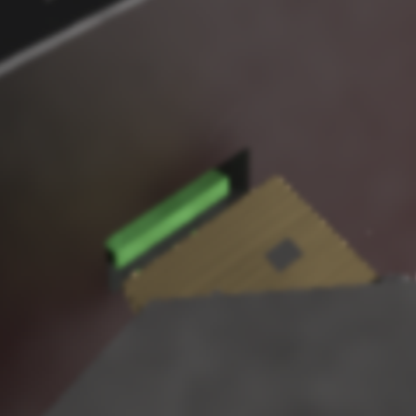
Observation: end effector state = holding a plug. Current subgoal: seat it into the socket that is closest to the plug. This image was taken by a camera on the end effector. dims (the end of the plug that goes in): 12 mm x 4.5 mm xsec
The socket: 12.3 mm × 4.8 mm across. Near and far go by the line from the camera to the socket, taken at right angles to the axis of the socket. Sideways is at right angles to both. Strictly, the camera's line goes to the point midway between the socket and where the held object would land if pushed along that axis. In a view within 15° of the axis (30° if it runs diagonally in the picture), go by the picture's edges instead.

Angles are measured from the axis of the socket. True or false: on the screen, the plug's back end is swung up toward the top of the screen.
False
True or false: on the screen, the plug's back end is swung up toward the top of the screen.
False
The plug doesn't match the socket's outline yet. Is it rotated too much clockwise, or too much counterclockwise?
It's rotated too much counterclockwise.
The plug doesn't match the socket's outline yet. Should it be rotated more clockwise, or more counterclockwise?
It should be rotated more clockwise.
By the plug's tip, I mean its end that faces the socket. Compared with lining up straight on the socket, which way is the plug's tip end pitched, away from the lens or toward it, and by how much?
Away from the lens, 7°
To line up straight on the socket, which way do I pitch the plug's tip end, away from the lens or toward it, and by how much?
Toward the lens, 7°
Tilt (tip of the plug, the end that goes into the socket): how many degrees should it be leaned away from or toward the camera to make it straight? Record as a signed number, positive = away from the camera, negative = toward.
-7°
